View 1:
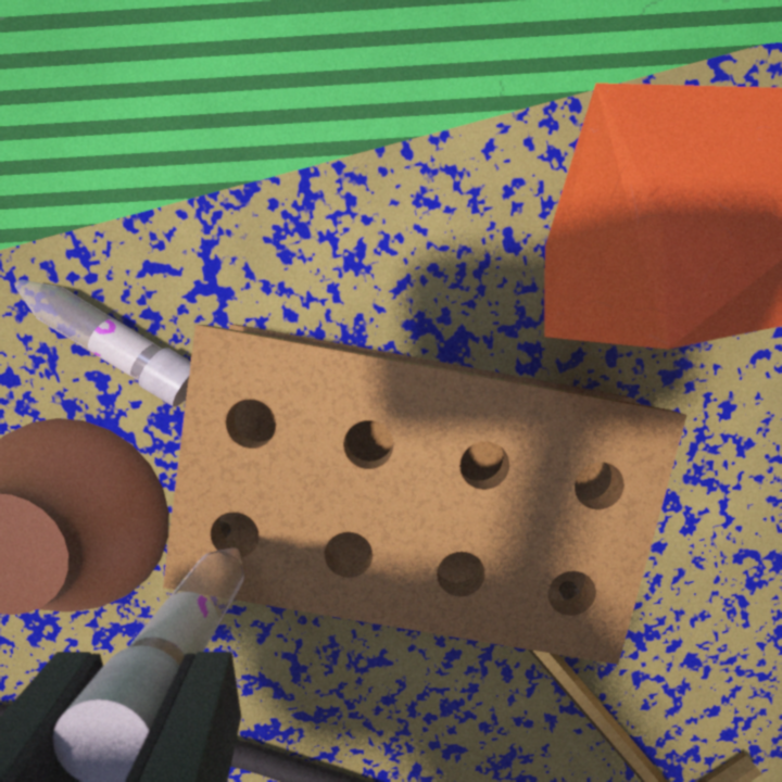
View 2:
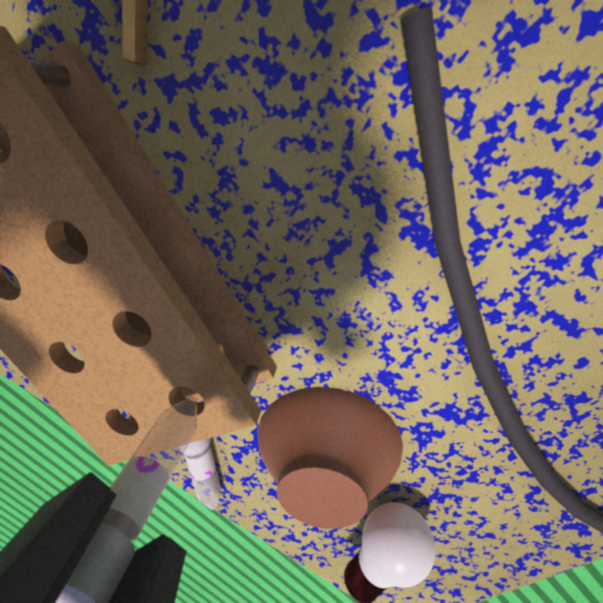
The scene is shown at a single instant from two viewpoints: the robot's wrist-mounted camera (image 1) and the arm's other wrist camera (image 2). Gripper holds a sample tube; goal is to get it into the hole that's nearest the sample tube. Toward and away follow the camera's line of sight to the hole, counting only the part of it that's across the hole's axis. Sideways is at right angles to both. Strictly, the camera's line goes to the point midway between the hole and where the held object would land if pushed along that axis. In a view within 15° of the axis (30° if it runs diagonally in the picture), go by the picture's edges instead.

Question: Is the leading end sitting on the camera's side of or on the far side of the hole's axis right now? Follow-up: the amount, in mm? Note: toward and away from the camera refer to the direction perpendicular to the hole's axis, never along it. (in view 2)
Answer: Camera's side, 3.5 mm
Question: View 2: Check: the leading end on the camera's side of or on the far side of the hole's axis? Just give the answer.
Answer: Camera's side
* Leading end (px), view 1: (233,552)
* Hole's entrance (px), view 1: (234,535)
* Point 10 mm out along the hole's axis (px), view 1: (219,556)
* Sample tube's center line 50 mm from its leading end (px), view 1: (104,741)
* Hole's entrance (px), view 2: (186,401)
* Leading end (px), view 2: (192,399)
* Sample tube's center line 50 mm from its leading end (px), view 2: (69,598)
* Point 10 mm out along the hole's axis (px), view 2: (170,426)
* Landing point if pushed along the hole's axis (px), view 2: (194,396)
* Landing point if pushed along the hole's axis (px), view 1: (235,550)
